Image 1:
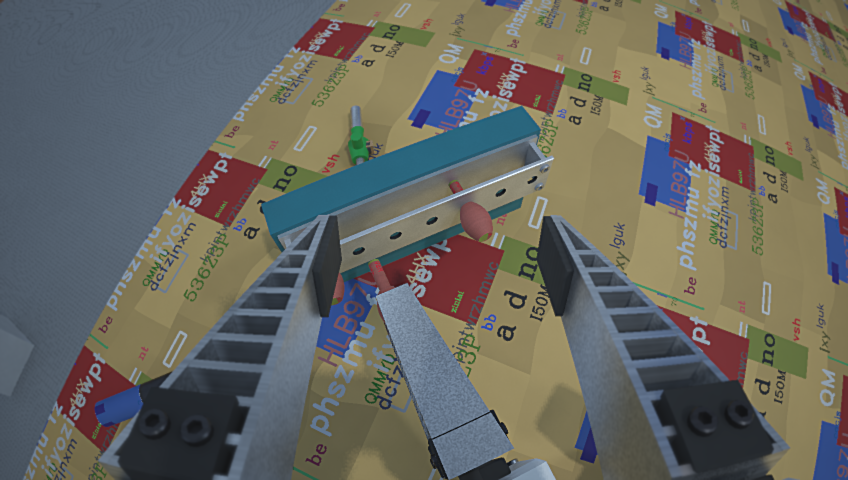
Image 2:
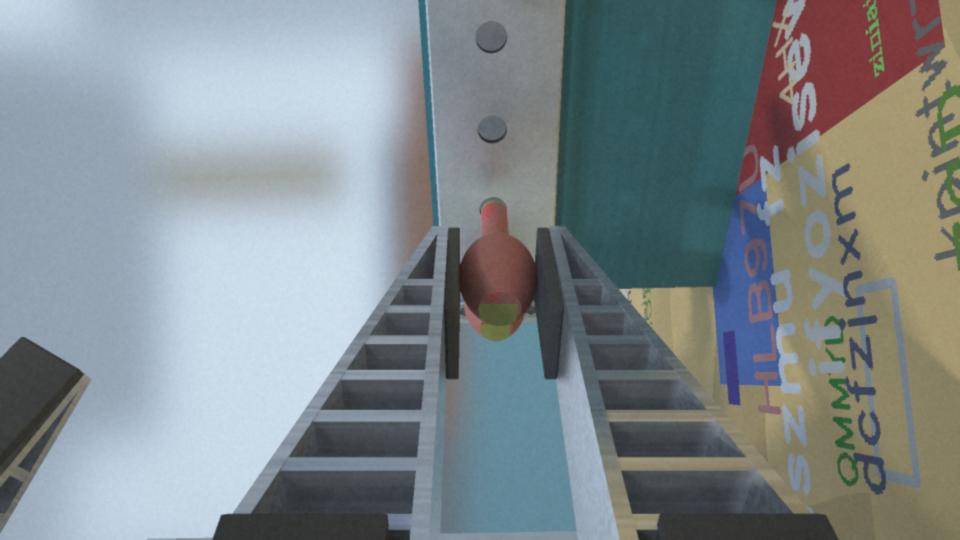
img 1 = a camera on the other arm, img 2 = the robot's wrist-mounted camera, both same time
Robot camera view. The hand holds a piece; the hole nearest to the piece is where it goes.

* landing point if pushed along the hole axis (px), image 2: (492, 193)
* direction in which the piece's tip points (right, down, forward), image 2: [0.00, -0.55, 0.83]
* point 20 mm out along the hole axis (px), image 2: (495, 253)
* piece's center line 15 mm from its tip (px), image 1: (384, 287)
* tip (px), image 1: (373, 262)
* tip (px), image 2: (493, 211)
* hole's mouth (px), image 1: (358, 251)
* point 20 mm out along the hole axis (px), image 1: (373, 284)
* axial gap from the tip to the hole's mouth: 8.9 mm
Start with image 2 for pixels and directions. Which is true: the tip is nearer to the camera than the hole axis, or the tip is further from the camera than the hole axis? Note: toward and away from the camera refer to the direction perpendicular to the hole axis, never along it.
nearer
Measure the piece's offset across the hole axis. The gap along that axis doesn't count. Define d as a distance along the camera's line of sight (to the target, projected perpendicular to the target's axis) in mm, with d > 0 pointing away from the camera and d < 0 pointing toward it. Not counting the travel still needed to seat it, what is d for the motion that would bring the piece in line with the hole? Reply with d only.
4.4
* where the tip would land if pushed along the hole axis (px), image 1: (366, 247)
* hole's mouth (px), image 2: (493, 209)
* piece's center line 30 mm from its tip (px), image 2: (498, 287)
